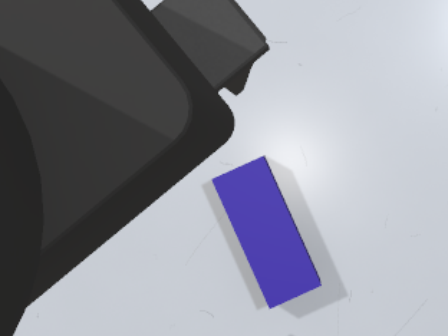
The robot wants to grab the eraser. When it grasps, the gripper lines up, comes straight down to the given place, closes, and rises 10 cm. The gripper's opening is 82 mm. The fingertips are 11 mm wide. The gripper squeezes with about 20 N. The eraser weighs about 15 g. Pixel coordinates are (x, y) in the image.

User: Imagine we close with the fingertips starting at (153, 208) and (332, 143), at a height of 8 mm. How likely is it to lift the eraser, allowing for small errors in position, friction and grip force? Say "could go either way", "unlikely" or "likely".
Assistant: likely
